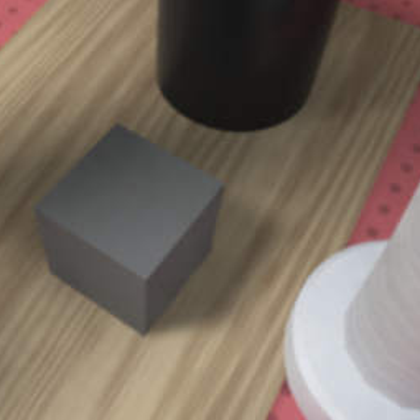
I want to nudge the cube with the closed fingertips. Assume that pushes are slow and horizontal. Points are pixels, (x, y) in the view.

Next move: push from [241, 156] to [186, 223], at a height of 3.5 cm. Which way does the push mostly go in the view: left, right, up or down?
down

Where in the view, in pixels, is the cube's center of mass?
[130, 231]

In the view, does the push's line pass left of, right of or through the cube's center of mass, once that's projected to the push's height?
Right of it

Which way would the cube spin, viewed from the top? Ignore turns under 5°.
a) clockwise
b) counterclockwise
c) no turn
a
